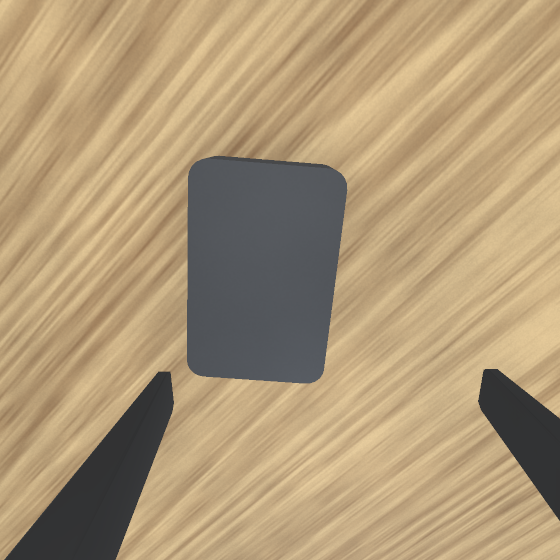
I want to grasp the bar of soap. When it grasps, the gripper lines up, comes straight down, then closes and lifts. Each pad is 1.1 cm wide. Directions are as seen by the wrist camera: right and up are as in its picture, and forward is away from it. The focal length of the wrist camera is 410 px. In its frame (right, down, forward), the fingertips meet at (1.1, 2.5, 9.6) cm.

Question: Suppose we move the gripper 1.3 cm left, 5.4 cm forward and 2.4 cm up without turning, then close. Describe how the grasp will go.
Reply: It's held firmly, and lifts cleanly.

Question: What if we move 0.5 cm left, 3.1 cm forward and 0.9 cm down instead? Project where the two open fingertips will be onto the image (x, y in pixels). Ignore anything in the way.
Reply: (180, 391) and (414, 389)
